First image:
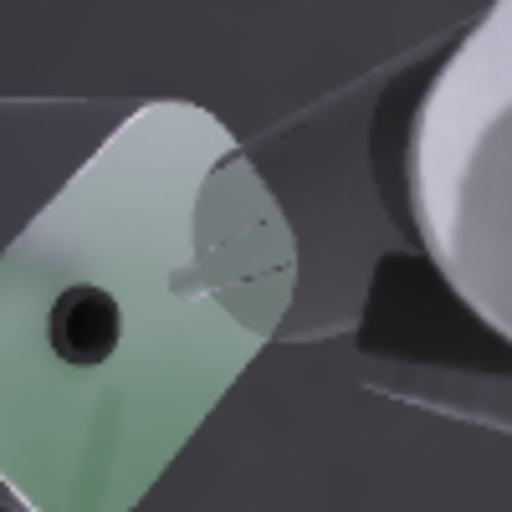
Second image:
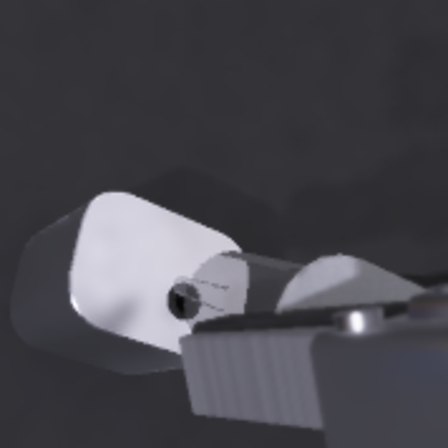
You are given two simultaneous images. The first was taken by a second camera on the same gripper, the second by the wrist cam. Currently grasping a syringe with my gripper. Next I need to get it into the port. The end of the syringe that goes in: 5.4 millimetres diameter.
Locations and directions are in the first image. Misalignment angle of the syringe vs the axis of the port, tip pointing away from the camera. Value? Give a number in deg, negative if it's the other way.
14
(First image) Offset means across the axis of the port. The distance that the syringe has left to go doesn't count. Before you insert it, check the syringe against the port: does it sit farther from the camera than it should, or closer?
Farther
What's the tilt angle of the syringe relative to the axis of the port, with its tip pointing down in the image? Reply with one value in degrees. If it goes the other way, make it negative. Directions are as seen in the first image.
13
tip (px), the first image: (184, 282)
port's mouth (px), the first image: (90, 326)
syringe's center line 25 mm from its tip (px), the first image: (287, 238)
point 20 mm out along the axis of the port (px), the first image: (191, 348)
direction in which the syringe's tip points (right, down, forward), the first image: [-0.63, 0.27, 0.73]
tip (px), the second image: (181, 285)
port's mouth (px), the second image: (186, 300)
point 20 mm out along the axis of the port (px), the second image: (232, 288)
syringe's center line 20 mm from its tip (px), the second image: (219, 298)
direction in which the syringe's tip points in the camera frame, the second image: [-0.60, -0.19, 0.77]
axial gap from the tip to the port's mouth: 11 mm
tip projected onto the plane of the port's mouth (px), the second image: (158, 292)
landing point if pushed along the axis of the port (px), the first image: (131, 274)
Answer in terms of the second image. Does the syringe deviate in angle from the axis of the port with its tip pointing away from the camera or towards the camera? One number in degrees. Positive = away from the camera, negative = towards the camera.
12
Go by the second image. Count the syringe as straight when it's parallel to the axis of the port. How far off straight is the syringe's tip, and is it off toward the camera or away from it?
12°, away from the camera
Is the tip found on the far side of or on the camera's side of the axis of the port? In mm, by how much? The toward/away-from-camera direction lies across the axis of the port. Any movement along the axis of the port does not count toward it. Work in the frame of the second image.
7 mm to the camera's side
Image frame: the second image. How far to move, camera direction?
7 mm away from the camera.
